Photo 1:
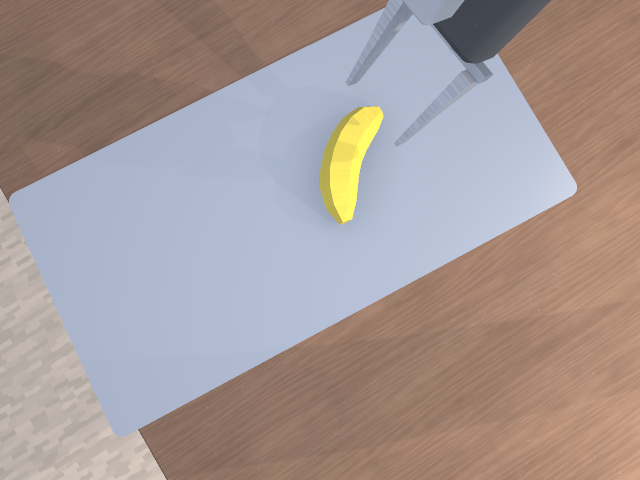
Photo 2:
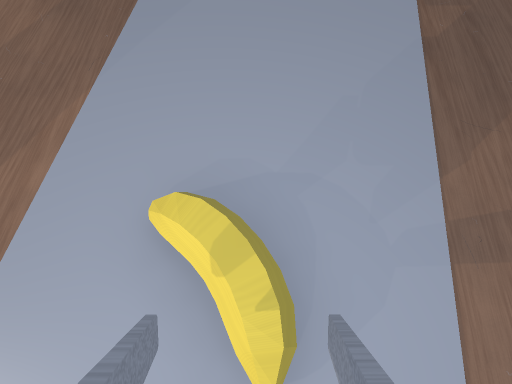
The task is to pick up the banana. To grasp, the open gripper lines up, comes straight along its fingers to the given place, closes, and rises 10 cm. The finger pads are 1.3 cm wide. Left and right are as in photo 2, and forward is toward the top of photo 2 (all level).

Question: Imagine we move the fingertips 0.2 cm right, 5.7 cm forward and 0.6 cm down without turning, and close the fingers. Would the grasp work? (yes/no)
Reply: no

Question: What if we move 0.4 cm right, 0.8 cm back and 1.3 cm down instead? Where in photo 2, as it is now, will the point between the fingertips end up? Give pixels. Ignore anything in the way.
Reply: (253, 356)

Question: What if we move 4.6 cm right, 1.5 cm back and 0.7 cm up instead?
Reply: (389, 381)

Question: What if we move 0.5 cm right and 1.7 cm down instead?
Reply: (258, 334)
